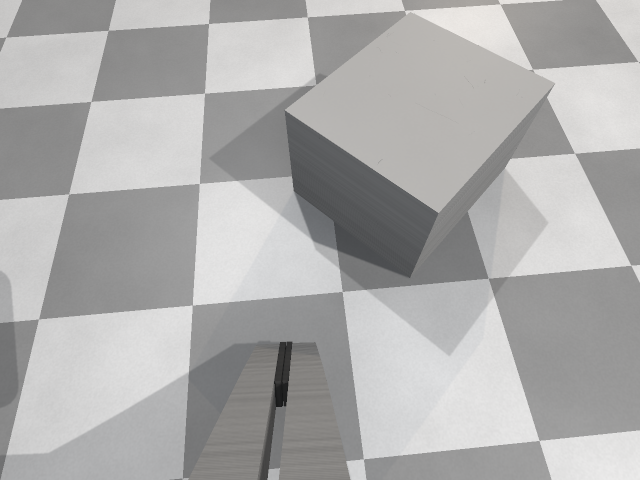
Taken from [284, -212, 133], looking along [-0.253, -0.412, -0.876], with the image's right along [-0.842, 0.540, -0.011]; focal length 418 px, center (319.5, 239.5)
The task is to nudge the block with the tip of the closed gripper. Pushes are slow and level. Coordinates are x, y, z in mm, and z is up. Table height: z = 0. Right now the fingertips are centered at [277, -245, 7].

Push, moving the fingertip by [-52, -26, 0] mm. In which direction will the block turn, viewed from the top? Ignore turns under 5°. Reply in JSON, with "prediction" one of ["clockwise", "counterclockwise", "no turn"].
{"prediction": "no turn"}
